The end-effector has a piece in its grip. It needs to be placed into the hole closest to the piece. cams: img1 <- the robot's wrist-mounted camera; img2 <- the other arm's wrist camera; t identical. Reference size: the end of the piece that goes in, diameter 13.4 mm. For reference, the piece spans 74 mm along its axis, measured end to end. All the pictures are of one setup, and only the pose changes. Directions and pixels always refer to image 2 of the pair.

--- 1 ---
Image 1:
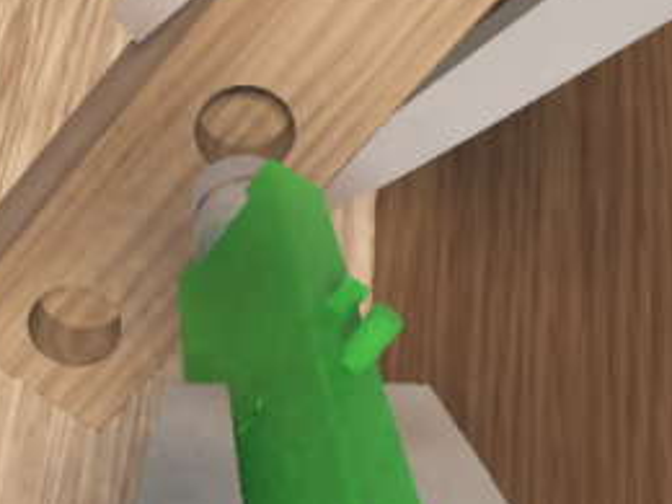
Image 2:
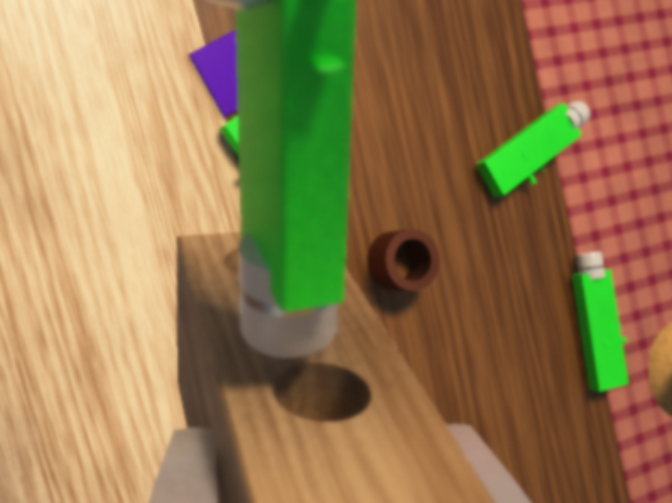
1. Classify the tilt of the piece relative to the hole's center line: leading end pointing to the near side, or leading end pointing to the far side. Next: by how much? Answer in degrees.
Far side, 4°

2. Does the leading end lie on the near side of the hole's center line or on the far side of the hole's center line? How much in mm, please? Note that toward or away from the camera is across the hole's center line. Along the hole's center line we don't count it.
Far side, 4 mm

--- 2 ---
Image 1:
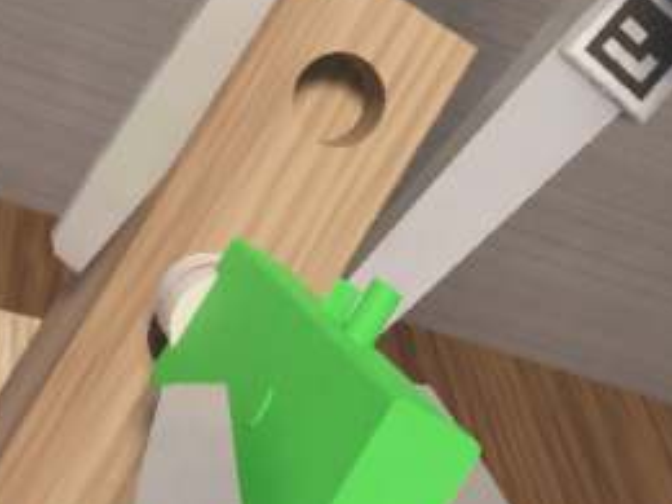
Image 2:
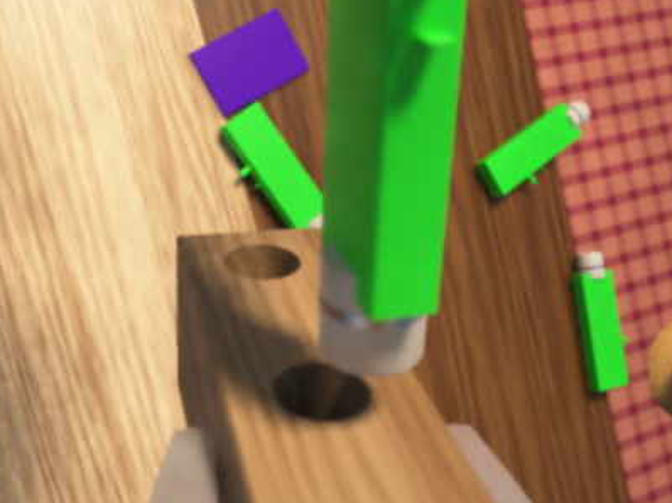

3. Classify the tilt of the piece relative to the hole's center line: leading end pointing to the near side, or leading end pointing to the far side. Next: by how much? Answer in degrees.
Near side, 1°

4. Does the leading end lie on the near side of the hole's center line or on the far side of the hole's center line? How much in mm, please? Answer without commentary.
Near side, 4 mm
